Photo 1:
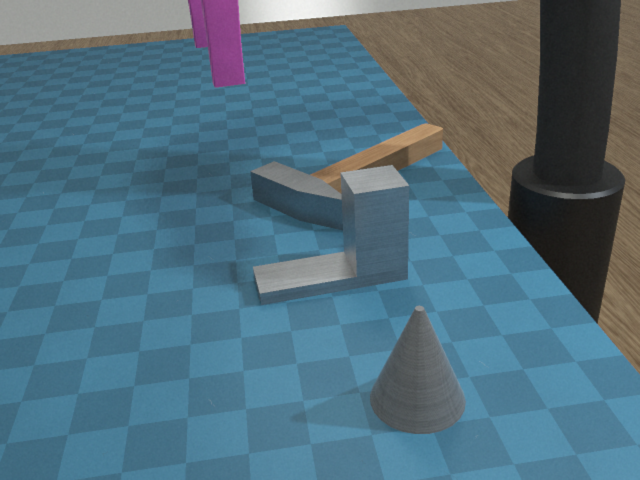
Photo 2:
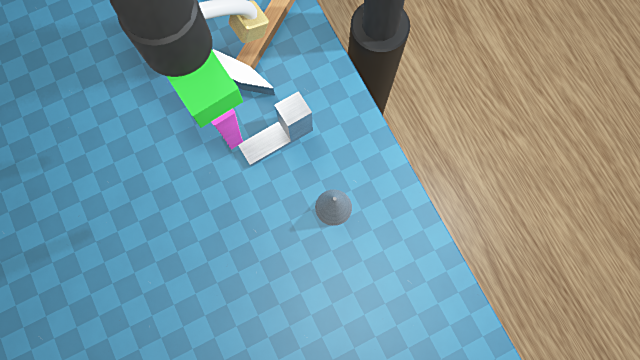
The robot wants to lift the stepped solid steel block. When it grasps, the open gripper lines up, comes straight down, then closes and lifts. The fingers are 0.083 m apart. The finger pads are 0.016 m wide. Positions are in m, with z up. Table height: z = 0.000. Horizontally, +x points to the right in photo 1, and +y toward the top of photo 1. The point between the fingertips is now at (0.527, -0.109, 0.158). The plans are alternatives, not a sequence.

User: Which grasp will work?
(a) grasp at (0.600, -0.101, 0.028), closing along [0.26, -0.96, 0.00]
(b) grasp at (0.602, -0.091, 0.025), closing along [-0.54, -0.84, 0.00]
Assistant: (a)

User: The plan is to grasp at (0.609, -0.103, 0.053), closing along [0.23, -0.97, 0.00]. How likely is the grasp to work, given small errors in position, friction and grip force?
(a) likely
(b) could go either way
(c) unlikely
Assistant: a

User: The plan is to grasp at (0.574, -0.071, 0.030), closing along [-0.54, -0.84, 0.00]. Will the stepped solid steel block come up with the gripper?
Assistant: No

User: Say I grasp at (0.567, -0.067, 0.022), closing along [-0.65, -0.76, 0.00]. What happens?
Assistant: A finger hits the hammer on the way in.

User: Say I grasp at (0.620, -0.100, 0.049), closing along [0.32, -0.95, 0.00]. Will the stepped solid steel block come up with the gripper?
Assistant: Yes.

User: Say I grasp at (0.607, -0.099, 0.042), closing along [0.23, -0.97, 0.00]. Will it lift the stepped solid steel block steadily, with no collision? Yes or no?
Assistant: Yes
